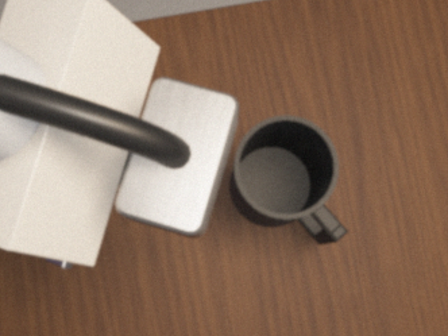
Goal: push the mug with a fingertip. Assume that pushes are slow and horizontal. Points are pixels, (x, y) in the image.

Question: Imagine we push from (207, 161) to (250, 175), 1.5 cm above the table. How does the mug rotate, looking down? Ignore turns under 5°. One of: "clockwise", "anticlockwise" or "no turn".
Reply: no turn
